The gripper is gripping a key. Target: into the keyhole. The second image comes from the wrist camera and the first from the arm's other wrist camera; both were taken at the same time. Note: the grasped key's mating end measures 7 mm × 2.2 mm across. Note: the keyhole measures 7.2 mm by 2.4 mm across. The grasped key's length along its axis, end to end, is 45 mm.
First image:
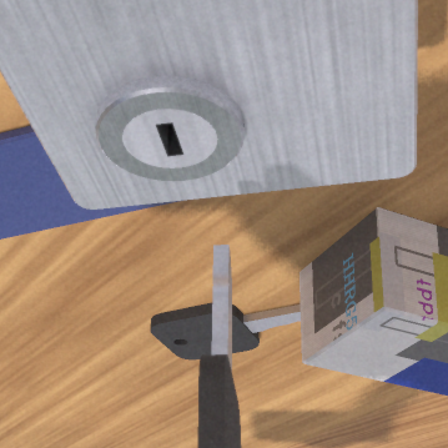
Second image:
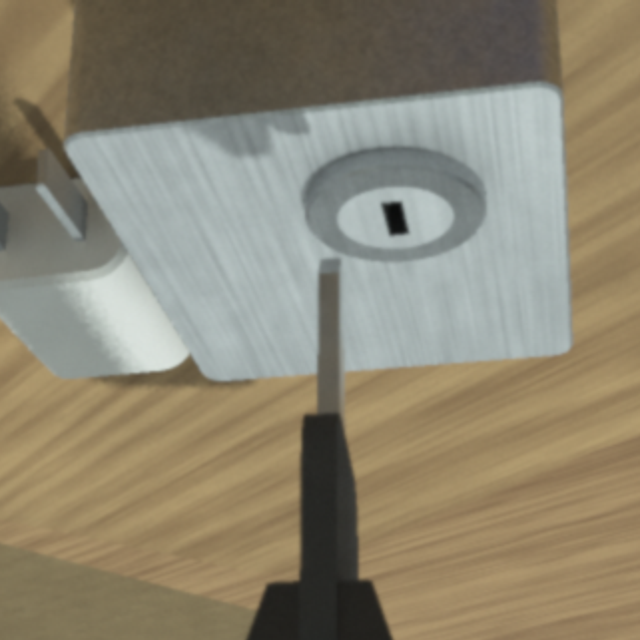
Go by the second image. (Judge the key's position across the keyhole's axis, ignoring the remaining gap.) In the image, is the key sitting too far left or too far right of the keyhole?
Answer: Left

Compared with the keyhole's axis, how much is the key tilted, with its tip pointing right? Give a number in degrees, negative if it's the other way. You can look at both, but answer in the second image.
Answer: 0

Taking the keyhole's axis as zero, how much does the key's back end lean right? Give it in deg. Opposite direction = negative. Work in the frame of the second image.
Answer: 0

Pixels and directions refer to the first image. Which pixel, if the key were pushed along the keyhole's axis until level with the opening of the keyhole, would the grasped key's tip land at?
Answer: (222, 181)

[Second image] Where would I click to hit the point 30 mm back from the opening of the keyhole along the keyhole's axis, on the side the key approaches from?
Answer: (400, 469)

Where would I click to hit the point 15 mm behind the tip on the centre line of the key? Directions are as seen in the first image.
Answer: (221, 344)

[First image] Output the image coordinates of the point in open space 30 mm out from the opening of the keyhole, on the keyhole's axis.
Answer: (165, 338)

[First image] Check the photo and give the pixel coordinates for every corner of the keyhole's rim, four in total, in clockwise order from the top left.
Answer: (155, 124), (172, 122), (184, 154), (167, 156)

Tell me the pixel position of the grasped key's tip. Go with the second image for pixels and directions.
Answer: (331, 263)

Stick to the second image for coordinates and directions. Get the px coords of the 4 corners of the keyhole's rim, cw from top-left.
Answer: (380, 202), (401, 200), (409, 233), (389, 235)

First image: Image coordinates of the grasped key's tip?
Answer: (222, 248)

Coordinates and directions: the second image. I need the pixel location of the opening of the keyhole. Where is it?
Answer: (395, 218)

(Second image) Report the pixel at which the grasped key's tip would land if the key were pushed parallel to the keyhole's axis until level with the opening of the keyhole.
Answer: (331, 169)

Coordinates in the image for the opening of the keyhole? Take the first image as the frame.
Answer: (169, 139)

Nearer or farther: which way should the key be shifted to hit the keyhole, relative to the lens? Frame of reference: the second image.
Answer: Farther

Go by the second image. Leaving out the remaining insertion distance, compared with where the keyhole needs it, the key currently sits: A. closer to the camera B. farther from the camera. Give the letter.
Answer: A
